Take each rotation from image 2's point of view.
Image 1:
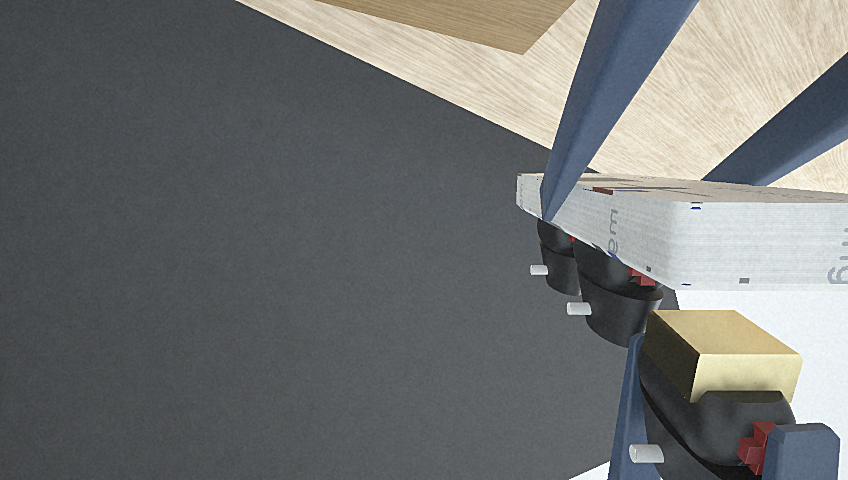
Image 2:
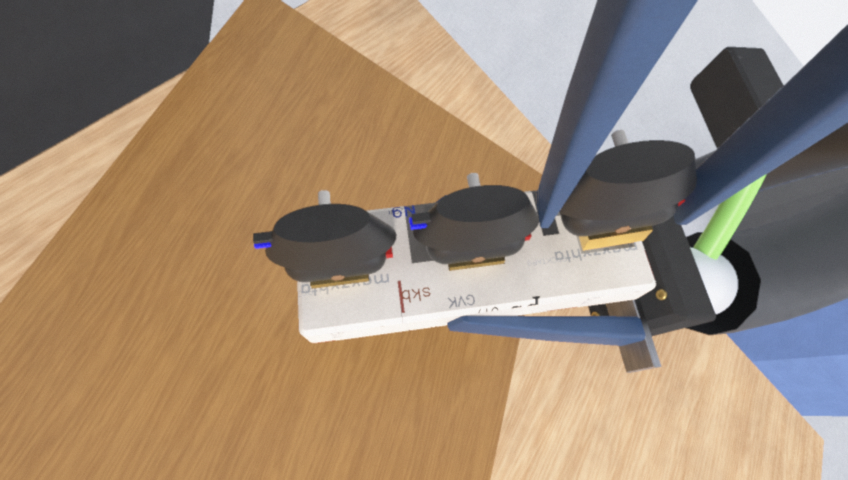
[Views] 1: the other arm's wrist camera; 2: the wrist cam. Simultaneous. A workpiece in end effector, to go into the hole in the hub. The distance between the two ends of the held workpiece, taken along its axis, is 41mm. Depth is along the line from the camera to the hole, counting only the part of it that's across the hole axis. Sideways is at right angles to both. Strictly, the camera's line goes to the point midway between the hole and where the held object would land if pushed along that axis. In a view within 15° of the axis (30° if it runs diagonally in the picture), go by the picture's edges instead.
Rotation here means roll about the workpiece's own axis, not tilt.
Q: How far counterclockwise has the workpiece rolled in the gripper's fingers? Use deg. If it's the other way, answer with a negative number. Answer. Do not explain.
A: +6.2
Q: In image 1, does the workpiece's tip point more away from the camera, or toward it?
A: toward
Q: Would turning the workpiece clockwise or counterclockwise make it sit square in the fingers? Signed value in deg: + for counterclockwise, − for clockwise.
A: -6.2
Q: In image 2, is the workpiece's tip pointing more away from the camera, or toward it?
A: away
